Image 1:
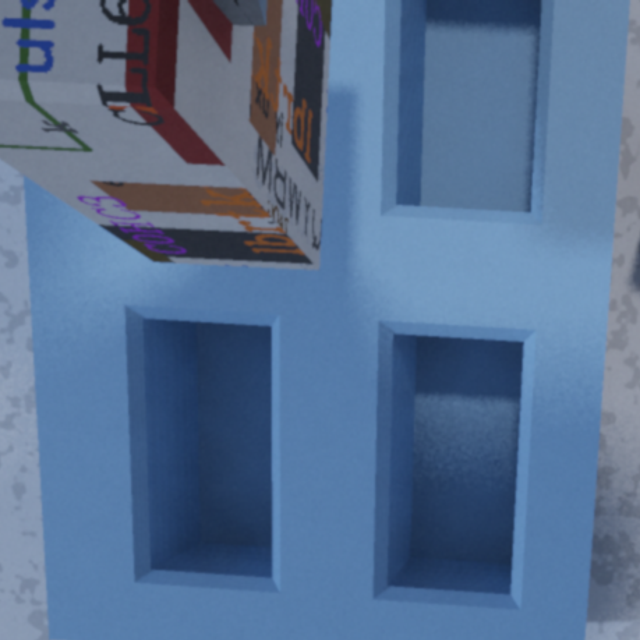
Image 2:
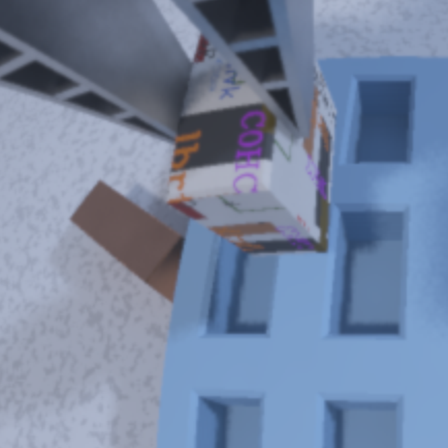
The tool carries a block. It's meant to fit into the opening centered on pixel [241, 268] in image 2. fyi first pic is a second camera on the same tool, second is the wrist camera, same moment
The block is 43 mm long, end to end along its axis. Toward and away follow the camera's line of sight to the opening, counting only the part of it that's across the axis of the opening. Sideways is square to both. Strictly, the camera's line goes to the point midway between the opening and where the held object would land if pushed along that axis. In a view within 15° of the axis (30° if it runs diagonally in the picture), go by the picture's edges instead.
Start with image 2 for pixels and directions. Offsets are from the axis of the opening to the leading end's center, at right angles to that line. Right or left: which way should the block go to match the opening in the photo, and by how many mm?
Left, 24 mm
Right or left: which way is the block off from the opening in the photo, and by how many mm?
Right, 24 mm
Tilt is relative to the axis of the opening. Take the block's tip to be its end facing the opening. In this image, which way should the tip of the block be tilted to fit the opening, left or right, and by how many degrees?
Left, 8.4 degrees
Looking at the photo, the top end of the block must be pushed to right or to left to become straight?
right
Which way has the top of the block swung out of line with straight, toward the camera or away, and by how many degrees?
Toward the camera, 9.0°
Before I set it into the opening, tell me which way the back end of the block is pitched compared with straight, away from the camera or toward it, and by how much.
Toward the camera by 9.0°
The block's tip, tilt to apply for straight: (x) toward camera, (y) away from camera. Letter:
x
